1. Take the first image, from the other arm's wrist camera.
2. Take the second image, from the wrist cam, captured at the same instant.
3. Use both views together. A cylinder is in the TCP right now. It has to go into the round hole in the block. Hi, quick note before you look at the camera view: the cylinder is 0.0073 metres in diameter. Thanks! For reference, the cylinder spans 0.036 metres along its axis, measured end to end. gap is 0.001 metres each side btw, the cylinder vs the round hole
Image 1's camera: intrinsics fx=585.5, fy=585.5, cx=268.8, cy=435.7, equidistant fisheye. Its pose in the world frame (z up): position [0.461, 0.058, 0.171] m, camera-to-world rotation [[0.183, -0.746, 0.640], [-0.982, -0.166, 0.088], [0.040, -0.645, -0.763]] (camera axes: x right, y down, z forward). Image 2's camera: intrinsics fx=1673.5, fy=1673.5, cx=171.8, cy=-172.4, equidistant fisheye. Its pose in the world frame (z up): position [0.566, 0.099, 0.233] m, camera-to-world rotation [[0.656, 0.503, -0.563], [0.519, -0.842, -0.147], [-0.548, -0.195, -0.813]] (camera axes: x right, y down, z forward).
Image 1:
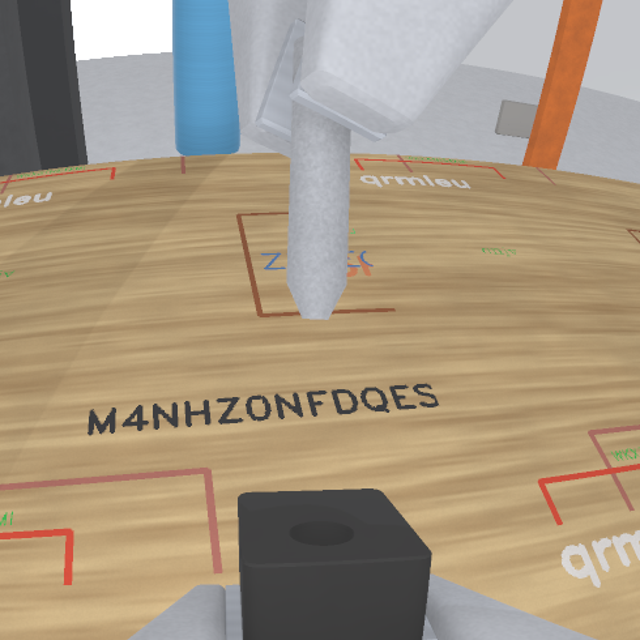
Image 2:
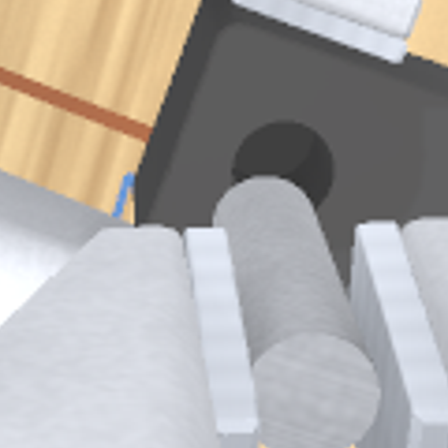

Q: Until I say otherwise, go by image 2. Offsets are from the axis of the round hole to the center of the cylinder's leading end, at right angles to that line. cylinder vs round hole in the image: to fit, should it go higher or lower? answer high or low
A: low
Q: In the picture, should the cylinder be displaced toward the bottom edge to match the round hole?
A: Yes
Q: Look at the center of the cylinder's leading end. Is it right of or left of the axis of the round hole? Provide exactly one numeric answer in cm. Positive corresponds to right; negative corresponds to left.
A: -0.46
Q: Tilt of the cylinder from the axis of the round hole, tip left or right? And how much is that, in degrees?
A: 0°
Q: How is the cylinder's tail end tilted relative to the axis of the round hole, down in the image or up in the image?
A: Down
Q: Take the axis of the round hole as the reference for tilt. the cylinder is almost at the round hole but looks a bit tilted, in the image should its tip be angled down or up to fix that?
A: its tip should be angled down.
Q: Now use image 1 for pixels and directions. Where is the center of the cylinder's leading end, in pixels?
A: [315, 319]
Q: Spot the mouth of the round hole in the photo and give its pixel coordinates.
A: [321, 532]
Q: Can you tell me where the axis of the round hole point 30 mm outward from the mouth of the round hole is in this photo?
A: [325, 317]
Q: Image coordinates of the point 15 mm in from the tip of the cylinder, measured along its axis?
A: [319, 198]
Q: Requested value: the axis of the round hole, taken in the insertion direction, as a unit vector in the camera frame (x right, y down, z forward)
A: [0.00, 0.98, 0.22]
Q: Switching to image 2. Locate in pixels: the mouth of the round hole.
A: [283, 171]
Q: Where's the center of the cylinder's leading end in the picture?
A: [259, 208]
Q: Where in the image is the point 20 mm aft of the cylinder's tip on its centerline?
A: [283, 298]
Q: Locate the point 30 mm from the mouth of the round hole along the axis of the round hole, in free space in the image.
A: [321, 260]
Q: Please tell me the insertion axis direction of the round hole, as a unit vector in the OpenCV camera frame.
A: [-0.03, -0.02, 1.00]
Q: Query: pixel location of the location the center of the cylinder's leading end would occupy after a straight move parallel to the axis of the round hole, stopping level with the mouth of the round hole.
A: [233, 129]
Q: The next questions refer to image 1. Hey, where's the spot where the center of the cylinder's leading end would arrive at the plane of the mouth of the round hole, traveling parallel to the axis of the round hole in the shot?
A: [312, 549]
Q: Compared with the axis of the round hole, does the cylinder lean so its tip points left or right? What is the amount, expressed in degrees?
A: 2° left
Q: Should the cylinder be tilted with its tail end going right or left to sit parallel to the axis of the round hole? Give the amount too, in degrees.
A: 2° left
